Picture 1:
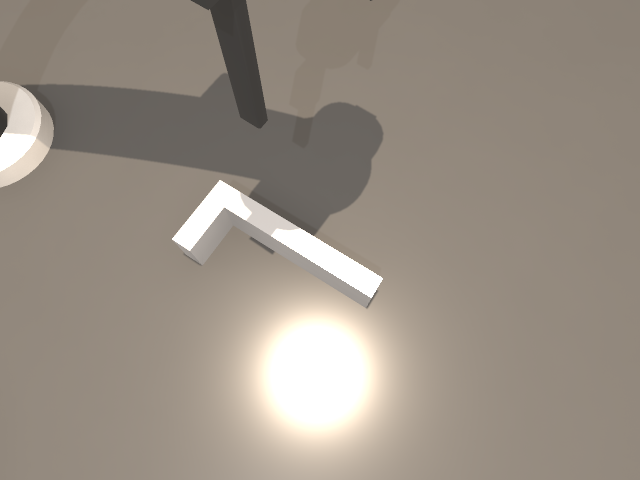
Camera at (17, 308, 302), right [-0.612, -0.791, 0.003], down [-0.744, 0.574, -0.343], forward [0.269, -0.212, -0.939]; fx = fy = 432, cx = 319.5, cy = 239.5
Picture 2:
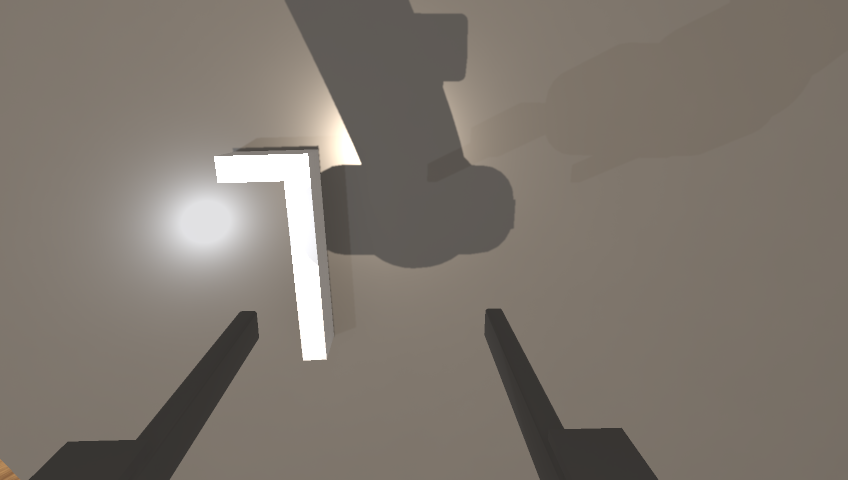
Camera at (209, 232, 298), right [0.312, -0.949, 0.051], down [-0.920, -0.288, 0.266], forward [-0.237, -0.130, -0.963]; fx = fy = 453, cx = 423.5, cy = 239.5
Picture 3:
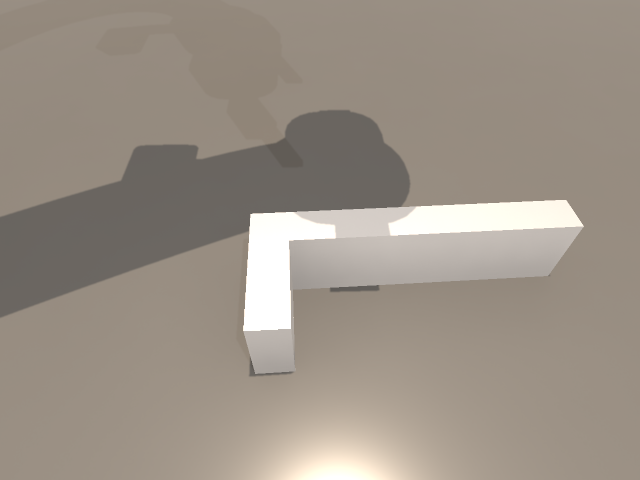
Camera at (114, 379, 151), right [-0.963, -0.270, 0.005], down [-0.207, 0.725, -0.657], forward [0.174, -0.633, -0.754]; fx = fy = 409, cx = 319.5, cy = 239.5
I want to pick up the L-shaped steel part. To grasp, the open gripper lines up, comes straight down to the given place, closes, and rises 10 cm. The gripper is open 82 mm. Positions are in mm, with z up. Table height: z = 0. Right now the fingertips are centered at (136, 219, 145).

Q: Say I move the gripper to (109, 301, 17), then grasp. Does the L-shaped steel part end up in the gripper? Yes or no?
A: No
